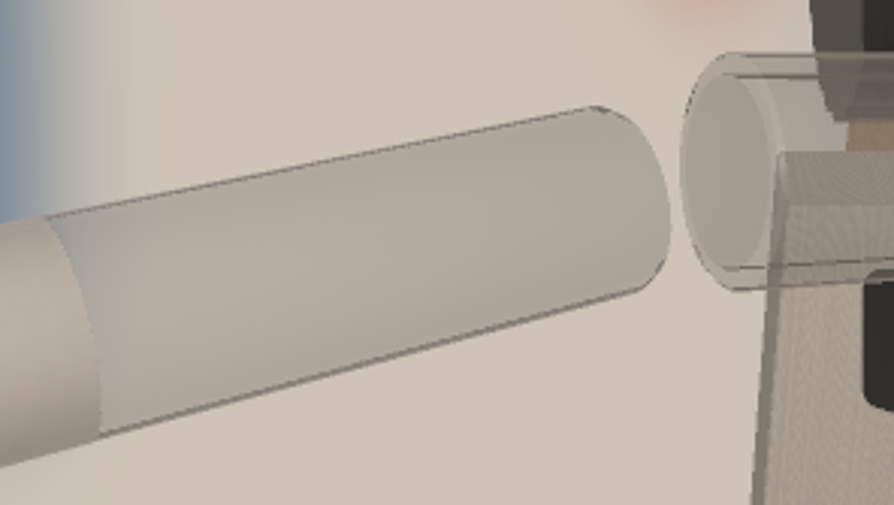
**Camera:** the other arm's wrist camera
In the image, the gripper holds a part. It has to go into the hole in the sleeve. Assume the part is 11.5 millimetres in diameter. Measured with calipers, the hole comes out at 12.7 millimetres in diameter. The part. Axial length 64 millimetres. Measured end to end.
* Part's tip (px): (625, 196)
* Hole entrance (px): (726, 172)
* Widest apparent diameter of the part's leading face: 171 px
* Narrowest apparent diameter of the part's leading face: 81 px
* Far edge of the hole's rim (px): (685, 174)
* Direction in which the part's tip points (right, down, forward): [0.78, -0.20, 0.60]
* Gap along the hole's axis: 9.0 mm
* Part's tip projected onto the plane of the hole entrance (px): (759, 191)
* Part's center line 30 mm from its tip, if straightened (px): (83, 218)
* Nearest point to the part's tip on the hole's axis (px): (595, 176)

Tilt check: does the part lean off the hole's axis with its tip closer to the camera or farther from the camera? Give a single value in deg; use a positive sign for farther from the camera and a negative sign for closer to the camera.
6.1

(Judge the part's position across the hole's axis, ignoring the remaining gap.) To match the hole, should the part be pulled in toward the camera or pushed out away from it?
Pushed out

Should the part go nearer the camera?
No
